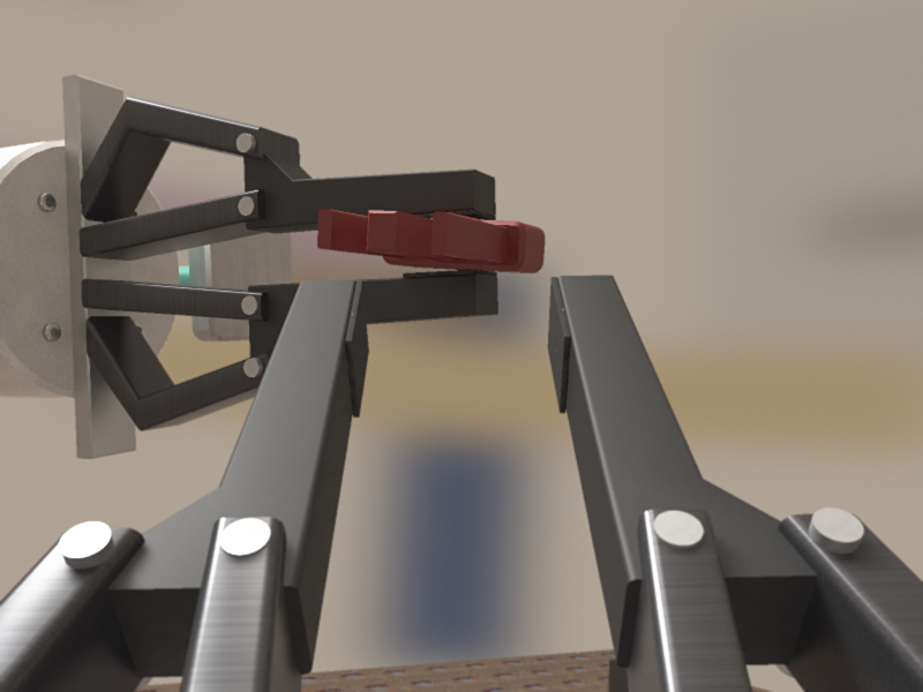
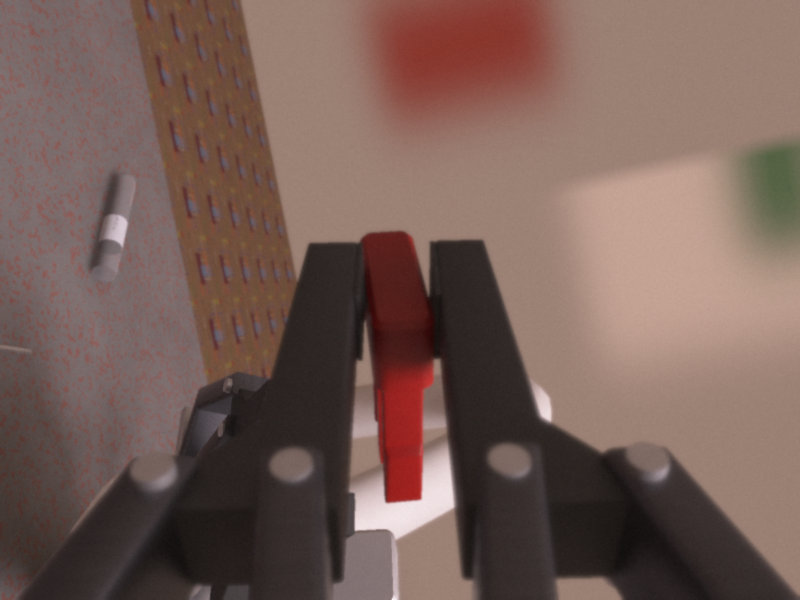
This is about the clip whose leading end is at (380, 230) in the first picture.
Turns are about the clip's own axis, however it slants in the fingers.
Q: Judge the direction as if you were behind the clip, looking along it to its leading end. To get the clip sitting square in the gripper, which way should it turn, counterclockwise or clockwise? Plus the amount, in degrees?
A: 6° clockwise

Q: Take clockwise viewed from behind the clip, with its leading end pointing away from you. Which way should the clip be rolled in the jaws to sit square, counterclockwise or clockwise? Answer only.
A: clockwise

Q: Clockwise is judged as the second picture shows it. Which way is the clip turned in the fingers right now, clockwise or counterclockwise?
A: counterclockwise
